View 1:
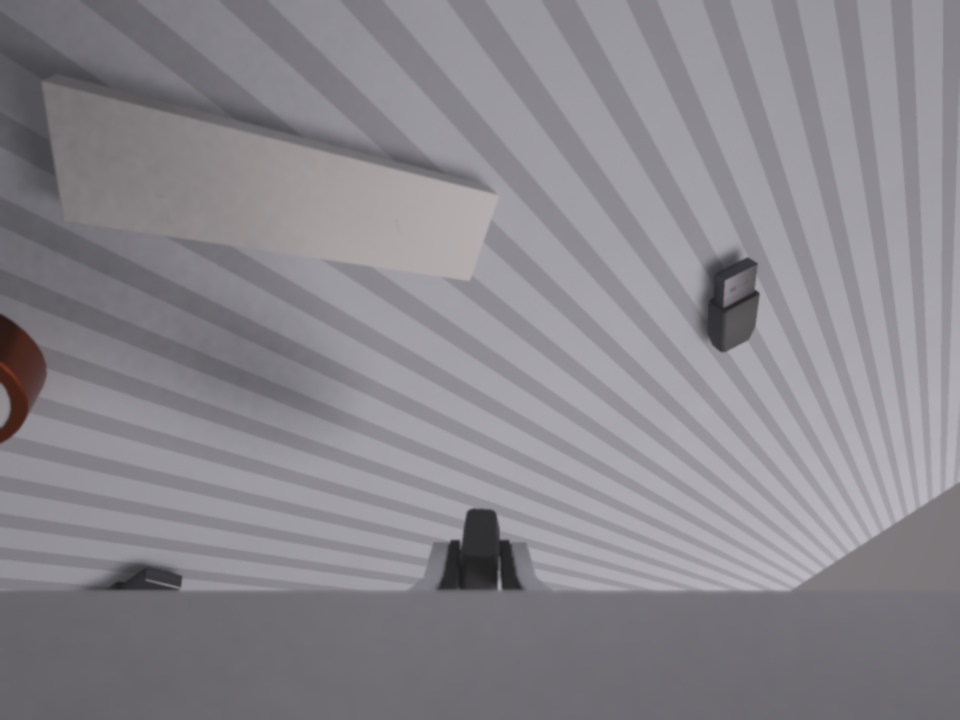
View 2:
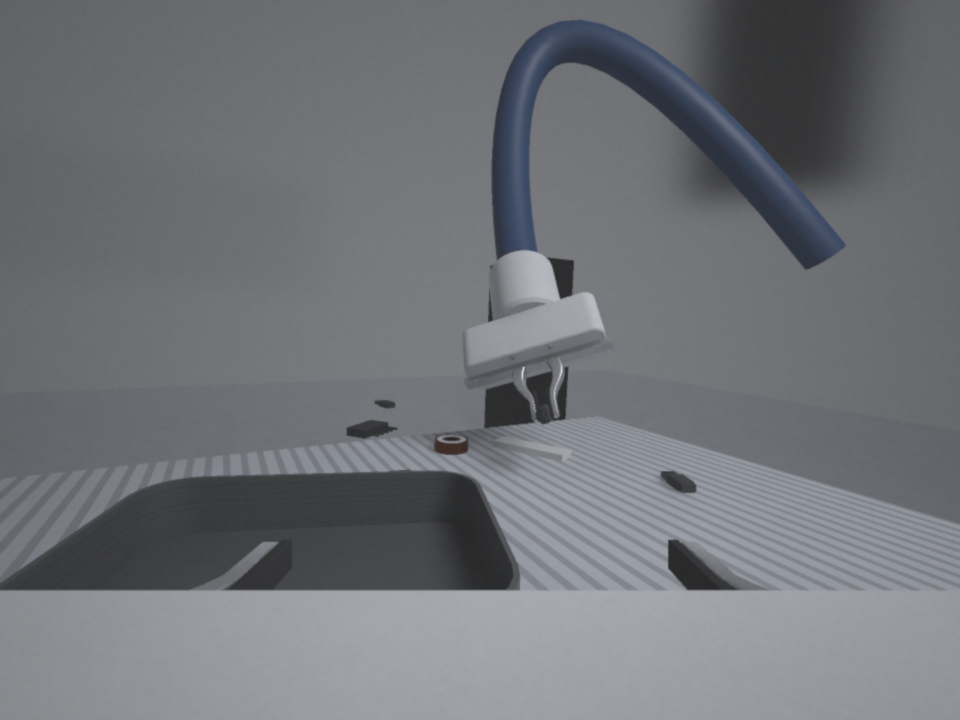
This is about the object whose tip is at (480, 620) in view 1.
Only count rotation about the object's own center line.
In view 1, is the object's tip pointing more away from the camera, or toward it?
Away
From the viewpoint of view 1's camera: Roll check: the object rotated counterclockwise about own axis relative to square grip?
No
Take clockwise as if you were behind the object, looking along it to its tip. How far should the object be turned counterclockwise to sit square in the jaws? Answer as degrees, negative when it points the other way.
+4.1
